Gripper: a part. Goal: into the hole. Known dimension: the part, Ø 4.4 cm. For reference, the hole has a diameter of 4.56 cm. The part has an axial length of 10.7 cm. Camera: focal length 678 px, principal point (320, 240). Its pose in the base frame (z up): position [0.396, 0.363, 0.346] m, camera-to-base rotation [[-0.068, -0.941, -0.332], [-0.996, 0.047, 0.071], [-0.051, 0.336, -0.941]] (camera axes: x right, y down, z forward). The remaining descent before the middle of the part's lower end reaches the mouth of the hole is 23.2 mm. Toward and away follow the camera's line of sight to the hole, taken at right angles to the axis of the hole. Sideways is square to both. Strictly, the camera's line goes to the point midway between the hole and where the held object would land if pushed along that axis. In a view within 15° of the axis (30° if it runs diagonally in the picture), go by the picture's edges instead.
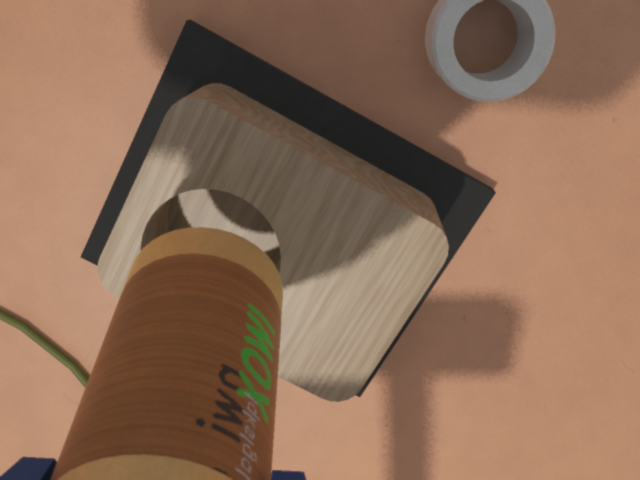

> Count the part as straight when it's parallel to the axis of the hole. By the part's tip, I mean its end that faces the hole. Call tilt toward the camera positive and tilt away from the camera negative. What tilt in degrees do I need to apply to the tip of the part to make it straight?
-11°
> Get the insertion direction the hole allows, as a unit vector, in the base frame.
[0.00, 0.00, -1.00]
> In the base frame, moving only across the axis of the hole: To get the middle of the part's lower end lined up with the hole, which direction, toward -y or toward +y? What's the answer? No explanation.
+y
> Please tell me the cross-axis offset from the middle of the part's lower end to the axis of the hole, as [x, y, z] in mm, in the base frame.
[0.4, 3.9, 0.0]
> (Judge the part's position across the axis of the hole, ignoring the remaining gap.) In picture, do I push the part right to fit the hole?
No
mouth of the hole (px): (210, 257)
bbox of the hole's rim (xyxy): [140, 189, 280, 320]
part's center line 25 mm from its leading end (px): (194, 346)
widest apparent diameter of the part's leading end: 139 px
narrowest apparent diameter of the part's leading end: 107 px
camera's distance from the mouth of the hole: 22.1 cm
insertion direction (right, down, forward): [0.05, -0.34, 0.94]
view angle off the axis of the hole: 24°
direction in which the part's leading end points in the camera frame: [0.00, -0.56, 0.83]
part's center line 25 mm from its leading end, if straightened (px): (187, 325)
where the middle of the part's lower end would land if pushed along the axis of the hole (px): (222, 257)
